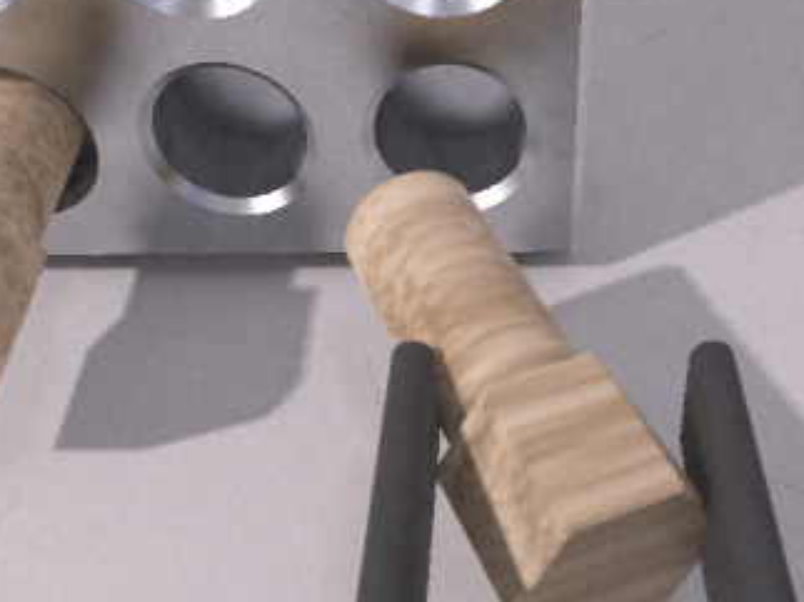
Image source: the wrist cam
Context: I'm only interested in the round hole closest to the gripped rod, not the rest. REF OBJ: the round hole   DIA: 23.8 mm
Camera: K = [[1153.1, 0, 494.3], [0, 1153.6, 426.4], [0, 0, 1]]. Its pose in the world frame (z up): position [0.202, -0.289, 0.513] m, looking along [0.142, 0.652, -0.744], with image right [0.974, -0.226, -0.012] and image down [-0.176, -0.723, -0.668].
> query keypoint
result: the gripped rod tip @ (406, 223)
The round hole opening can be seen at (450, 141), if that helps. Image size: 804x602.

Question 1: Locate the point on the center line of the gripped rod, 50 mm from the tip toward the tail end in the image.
(559, 474)

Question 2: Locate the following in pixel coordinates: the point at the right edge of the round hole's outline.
(527, 148)

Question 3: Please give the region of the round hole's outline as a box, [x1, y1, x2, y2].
[372, 72, 527, 203]

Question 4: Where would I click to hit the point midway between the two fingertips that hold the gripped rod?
(560, 394)

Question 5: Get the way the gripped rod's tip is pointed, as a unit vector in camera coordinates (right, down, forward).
[-0.40, -0.69, 0.60]

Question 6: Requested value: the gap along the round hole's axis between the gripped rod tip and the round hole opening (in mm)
19.8 mm

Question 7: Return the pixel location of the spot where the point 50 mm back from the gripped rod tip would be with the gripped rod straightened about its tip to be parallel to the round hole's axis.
(381, 500)

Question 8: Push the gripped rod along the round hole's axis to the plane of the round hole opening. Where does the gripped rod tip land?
(414, 143)

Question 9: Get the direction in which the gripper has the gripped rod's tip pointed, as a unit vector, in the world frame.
[-0.18, 0.98, 0.02]

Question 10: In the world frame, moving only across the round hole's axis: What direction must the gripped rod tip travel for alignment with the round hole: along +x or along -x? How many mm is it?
+x, 5.4 mm

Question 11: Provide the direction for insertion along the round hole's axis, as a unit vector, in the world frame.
[0.23, 0.97, 0.00]

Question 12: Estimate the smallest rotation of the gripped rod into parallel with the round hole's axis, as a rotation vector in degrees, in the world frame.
[-1, 0, -24]

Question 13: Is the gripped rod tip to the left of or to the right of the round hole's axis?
left

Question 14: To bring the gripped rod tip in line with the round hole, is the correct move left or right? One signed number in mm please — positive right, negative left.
5.5

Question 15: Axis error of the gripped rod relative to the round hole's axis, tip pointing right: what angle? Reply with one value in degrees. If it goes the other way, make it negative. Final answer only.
-24.0

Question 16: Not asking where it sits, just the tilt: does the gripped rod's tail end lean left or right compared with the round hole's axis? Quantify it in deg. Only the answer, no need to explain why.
right, 24.0 degrees
